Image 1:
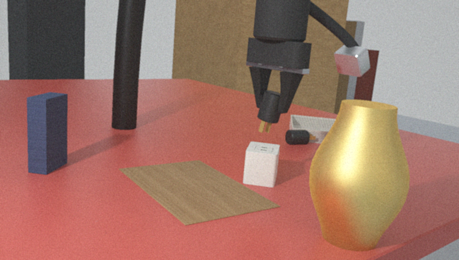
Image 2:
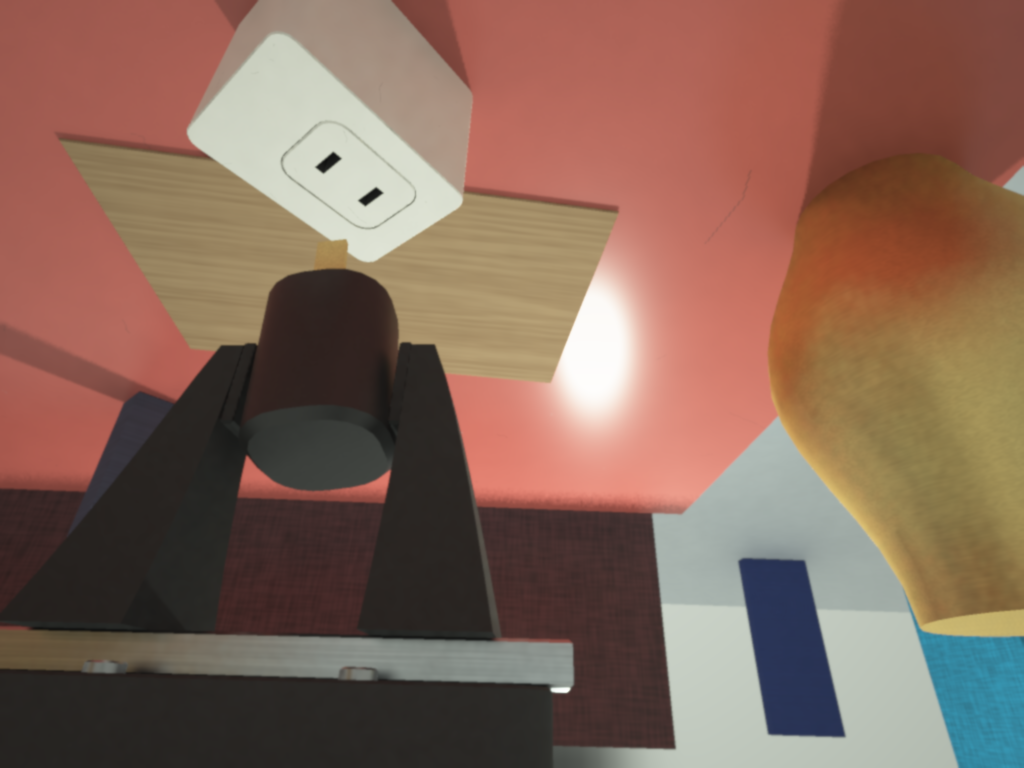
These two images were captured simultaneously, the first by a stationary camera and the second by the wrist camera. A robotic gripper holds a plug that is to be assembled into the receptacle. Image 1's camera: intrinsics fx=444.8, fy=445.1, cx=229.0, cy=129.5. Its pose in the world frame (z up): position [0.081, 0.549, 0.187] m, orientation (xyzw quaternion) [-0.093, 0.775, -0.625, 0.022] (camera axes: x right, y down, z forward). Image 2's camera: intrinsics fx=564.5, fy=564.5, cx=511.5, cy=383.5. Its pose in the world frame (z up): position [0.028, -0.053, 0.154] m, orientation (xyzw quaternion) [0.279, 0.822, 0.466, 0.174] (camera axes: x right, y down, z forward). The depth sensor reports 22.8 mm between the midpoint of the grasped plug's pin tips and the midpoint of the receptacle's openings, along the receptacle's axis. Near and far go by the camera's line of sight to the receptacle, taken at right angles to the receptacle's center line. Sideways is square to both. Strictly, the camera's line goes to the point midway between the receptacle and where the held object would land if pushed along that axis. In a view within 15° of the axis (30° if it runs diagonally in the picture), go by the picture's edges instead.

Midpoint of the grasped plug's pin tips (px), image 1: (263, 132)
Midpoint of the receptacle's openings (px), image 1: (264, 148)
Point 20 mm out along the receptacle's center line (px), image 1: (265, 133)
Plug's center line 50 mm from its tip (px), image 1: (275, 94)
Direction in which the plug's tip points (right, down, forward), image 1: [-0.27, 0.93, 0.23]
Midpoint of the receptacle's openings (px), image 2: (350, 180)
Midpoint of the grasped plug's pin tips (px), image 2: (341, 264)
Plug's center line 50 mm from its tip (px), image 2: (322, 449)
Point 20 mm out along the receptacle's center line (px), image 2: (334, 240)
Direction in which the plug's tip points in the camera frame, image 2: [-0.12, -0.78, 0.61]
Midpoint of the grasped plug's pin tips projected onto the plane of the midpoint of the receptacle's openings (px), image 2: (357, 196)
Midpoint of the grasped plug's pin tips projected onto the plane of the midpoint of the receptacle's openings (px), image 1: (261, 149)

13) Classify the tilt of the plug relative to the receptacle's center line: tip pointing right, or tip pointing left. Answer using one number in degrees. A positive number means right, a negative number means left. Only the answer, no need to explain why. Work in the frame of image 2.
-4

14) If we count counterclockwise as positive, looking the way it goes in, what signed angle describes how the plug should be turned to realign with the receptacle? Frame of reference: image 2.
36°

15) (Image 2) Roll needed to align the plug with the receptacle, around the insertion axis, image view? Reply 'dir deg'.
ccw 36

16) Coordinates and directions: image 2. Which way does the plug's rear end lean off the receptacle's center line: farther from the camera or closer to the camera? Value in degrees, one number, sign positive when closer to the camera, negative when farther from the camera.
+10

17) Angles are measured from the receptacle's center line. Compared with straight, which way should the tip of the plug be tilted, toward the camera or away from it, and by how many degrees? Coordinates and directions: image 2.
Toward the camera, 10°

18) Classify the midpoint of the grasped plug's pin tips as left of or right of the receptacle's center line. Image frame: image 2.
Right

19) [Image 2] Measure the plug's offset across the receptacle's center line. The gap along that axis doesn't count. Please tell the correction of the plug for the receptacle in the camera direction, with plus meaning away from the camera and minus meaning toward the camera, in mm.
-4.1 mm

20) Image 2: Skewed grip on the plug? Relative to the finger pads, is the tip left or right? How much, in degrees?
Left, 8°

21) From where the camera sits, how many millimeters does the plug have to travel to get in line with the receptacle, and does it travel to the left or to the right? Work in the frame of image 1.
2.7 mm, to the right

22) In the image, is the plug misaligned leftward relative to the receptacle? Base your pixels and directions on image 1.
Yes
